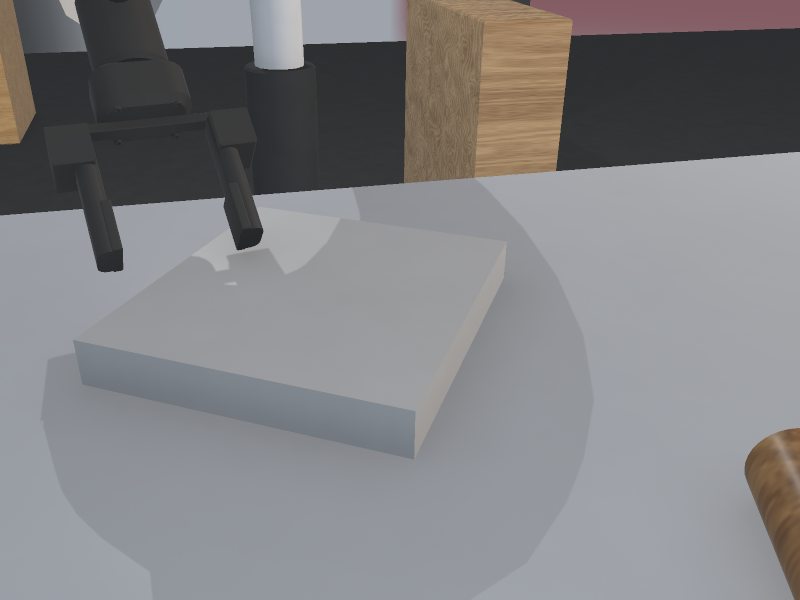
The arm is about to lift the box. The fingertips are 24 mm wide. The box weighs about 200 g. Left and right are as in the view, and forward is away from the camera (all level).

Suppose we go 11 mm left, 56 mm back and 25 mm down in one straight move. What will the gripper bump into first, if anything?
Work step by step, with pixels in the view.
Path of the gripper's tip: (183, 249) to (140, 340)
Height above the table: 37 mm to 11 mm
After 4 mm, a finger hits the box at (241, 254).
Answer: The box
